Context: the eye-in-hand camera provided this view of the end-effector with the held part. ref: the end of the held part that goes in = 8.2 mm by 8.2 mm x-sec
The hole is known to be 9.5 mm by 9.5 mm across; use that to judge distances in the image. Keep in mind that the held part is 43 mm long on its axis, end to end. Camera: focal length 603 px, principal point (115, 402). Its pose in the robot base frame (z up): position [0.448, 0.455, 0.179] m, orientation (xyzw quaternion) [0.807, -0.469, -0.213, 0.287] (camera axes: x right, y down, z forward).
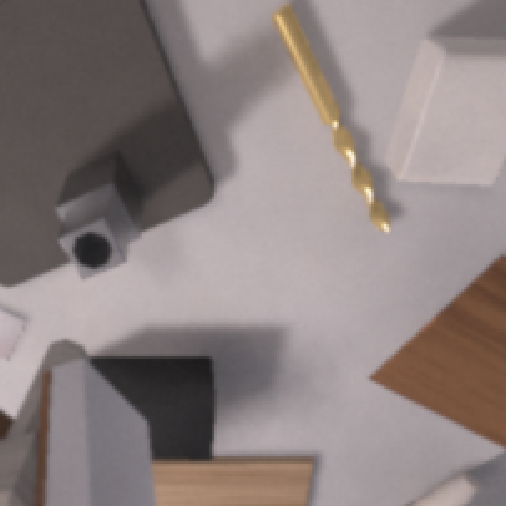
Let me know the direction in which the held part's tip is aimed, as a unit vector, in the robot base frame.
[0.01, -0.11, -0.99]

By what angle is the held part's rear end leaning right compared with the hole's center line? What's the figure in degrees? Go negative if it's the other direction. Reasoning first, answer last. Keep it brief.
Tip at (68, 357)
30 mm back along its center line: (22, 468)
If it were straight, that would be at (42, 475)
The difference has a component of 20.9 px left
At about 6.53 px/mm, that's 20.9 / 6.53 = 3.2 mm
Its rear end leans asin(3.2 / 30) = 6° that way, so its tip points right
Answer: -6

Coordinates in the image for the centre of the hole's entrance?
(92, 250)

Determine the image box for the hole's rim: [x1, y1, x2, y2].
[72, 232, 112, 268]

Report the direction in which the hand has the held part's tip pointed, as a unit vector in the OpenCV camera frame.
[0.17, -0.63, 0.76]

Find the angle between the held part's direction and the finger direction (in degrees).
23 deg

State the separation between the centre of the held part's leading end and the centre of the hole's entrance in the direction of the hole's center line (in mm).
42.2 mm

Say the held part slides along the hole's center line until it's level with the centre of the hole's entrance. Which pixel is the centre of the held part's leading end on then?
(91, 252)

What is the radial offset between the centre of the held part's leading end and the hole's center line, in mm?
0.4 mm
